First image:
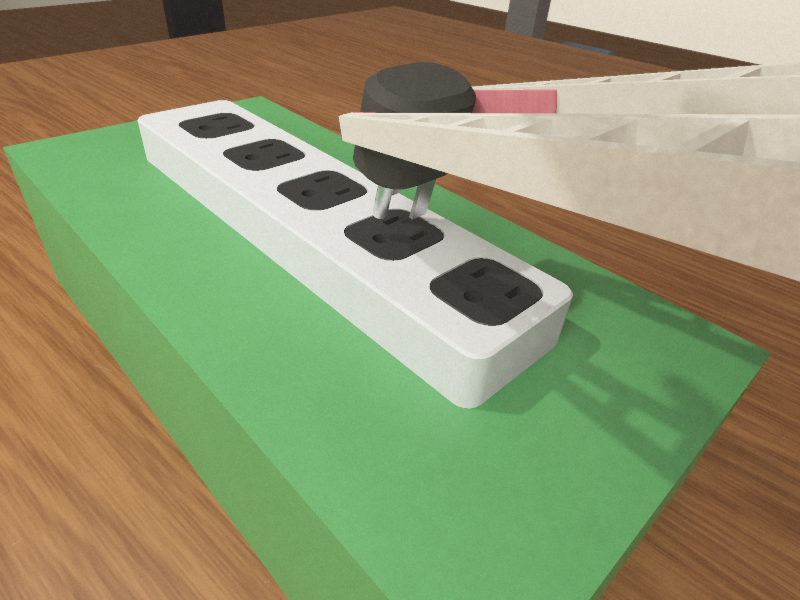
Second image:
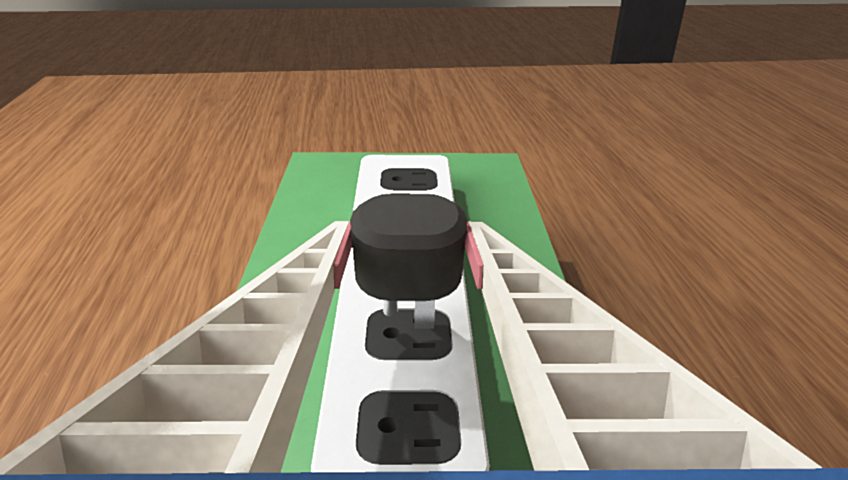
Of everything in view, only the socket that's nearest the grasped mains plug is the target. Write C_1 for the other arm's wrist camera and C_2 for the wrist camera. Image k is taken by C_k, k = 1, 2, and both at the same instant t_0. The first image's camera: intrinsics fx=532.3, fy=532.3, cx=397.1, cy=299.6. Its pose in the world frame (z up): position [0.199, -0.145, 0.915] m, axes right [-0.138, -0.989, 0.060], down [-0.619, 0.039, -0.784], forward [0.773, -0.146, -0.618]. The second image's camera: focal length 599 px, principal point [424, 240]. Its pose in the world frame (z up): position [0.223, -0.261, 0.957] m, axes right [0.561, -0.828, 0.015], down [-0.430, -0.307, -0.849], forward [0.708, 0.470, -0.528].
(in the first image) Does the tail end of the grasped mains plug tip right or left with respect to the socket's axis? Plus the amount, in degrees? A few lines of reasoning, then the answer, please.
Tip at [392, 210]
30 mm back along its center line: [413, 126]
If it were straight, that would be at [398, 117]
The difference has a component of 15.1 px right
At about 3.49 px/mm, that's 15.1 / 3.49 = 4.3 mm
Its tail end leans asin(4.3 / 30) = 8° that way, so its tip points left
Answer: 8 deg right
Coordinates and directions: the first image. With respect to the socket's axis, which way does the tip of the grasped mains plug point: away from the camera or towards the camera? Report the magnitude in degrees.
8 deg away
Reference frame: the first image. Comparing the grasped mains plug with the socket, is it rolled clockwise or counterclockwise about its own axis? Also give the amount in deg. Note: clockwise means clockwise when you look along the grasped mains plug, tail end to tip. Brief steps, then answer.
Across its tip, its midline runs from [378, 197] to [407, 222]
Matched to the socket, that would run from [378, 197] to [407, 222]
So it's rolled about 0°
Answer: 0 deg
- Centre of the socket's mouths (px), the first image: [394, 232]
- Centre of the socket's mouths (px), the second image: [408, 332]
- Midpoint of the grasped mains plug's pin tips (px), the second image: [408, 312]
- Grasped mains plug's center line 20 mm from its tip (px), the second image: [408, 270]
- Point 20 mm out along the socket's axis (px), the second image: [408, 284]
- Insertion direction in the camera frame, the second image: [-0.02, 0.85, 0.53]
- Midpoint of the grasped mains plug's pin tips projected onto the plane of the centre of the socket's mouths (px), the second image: [408, 330]
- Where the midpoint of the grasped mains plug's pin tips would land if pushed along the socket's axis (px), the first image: [391, 231]
